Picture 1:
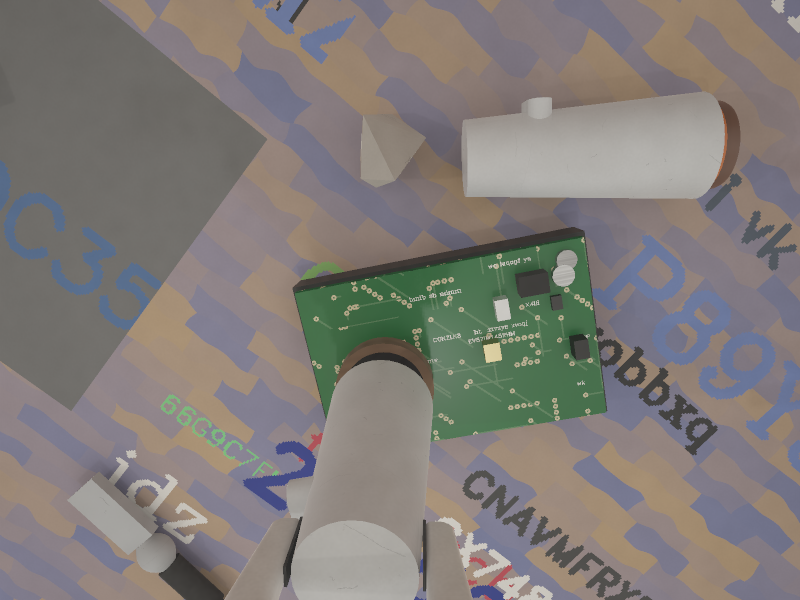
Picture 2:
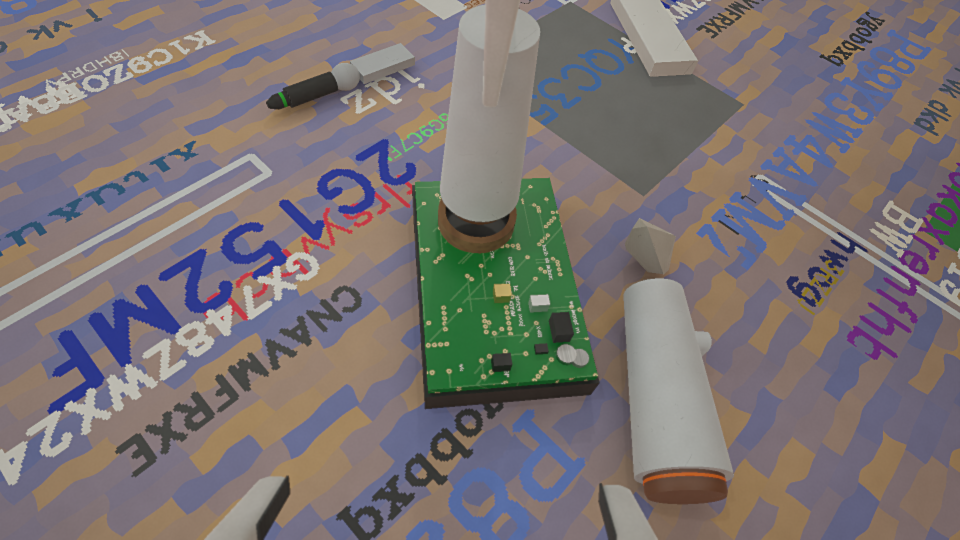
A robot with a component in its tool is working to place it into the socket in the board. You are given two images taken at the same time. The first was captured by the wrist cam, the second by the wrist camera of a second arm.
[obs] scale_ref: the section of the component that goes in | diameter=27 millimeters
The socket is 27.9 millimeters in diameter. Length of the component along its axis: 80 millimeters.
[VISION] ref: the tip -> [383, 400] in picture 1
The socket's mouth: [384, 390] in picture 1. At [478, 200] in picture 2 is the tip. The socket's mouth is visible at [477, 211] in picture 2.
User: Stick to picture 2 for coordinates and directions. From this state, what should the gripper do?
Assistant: It's lined up and straight, so push it straight in.
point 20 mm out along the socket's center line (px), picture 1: [380, 416]
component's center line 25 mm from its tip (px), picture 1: [377, 436]
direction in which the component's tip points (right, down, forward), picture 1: [0.04, -0.24, 0.97]
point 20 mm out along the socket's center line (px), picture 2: [481, 179]
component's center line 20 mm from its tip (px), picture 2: [482, 167]
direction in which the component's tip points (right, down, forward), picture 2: [-0.08, 0.55, 0.83]
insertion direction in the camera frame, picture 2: [-0.08, 0.55, 0.83]
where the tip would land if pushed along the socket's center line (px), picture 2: [477, 211]
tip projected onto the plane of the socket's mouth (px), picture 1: [384, 391]
